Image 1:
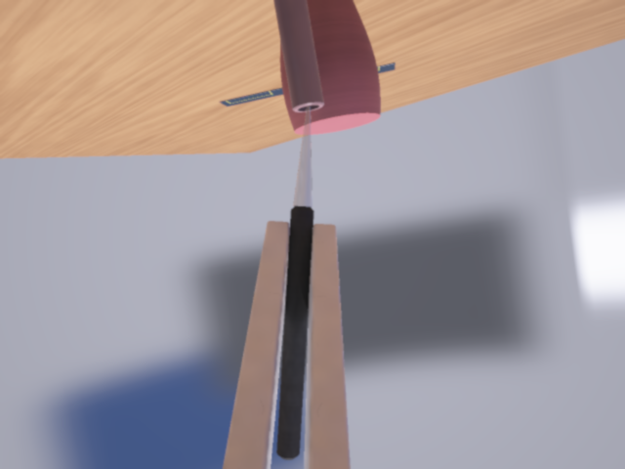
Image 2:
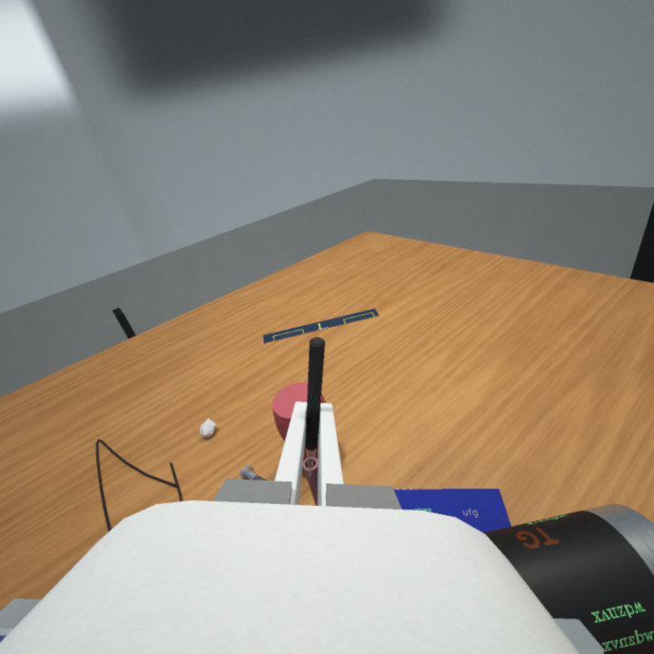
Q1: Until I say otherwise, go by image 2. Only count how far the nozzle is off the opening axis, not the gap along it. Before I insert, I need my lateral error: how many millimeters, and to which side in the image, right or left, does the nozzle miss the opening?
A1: 2.6 mm, left
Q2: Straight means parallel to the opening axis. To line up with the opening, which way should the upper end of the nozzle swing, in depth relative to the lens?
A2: Away from the lens
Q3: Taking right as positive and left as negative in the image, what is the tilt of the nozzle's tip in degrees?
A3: -12°
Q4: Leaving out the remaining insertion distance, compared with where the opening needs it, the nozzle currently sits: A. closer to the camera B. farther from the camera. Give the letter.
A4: A
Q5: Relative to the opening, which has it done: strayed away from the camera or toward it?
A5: toward
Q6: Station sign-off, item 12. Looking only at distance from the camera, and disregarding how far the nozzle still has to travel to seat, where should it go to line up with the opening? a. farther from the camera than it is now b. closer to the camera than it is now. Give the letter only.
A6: a
